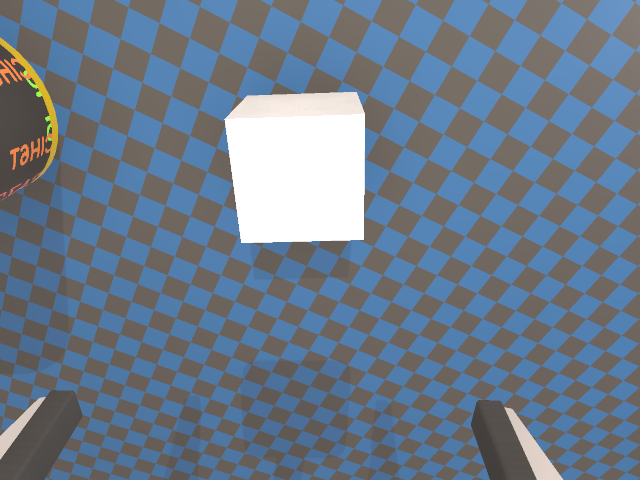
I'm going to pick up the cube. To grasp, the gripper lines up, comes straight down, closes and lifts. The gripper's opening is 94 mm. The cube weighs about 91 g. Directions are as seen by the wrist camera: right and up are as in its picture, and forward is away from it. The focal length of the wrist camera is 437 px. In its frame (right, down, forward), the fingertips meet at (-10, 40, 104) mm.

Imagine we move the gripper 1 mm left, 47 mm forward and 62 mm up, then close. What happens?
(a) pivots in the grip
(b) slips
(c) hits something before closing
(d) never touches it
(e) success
d

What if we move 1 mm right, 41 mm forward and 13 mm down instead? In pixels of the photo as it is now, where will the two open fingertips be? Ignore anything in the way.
(150, 396) and (433, 403)

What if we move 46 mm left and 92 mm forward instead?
(90, 326) and (299, 331)
